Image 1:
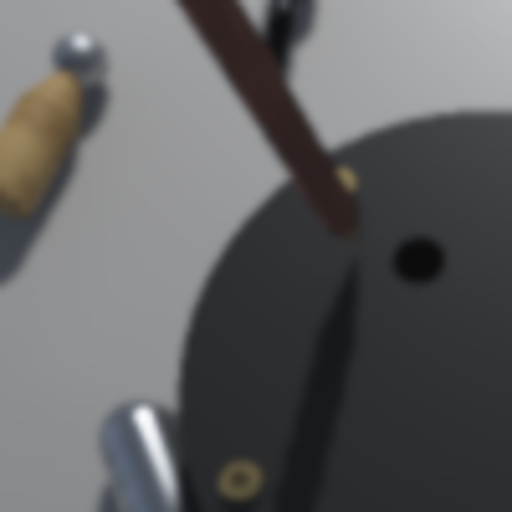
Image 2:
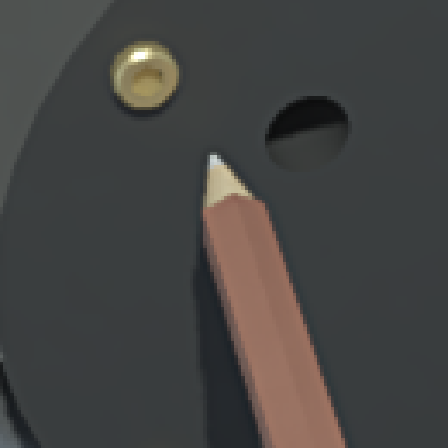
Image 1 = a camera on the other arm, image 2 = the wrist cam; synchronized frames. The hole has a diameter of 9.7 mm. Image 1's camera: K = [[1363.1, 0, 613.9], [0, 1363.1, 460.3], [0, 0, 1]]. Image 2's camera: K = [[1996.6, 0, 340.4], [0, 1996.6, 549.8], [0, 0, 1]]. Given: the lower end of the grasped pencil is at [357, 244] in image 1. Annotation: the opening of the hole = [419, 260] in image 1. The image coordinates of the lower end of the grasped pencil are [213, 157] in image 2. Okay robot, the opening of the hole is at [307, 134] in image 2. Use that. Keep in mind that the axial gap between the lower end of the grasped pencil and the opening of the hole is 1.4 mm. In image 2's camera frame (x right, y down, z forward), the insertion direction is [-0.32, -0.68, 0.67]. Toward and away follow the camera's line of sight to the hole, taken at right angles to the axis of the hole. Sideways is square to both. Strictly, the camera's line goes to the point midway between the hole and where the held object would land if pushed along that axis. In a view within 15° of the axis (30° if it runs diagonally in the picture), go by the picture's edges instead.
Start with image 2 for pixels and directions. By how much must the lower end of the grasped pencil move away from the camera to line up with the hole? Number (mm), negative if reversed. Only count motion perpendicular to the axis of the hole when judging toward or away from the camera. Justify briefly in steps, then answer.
Image 2: leading end at [213, 157], hole at [307, 134]
Image 1: leading end at [357, 244], hole at [419, 260]
Let g be the gap along the axis, d the offset away from image 2's camera, and s the offset to the right in image 2
s ≈ -10.2 mm
In image 2 it looks -3.0 mm out along the axis: 0.61 g + 0.79 d + 0.03 s = -3.0
In image 1 it looks 5.3 mm out along the axis: 0.48 g - 0.88 d - 0.07 s = 5.3
Solving: g = 1.4 mm, d = -4.5 mm
Answer: +4.5

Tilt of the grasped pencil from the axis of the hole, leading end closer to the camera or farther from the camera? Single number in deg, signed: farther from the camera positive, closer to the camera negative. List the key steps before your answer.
If it were straight, the grasped pencil would be seen about 37° from end-on
It's seen about 39° from end-on
Its back end leans 39 - 37 = 2° farther from the camera, so its leading end points closer to the camera
Answer: -2

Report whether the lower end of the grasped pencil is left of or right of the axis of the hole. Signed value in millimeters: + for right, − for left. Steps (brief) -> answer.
Leading end at [213, 157], hole at [307, 134]
Gap along the axis ≈ 1.4 mm
Pushed straight in, it lands at [209, 150]
Its miss has a component of 93.8 px left
Scale that way ≈ 9.18 px/mm
Offset = 93.8 / 9.18 = 10.2 mm
Answer: -10.2

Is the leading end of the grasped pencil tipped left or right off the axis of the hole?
Right
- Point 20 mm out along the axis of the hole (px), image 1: [404, 204]
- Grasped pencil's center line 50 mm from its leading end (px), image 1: [265, 94]
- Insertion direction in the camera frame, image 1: [-0.01, 0.33, 0.94]
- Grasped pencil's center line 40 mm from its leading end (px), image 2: [294, 415]
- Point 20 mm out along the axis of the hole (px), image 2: [366, 239]
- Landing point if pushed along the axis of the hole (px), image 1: [359, 248]

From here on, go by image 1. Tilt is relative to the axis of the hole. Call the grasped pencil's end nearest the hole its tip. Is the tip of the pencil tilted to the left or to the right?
The tip is tilted to the right.

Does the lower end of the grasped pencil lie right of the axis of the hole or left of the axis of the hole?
Left
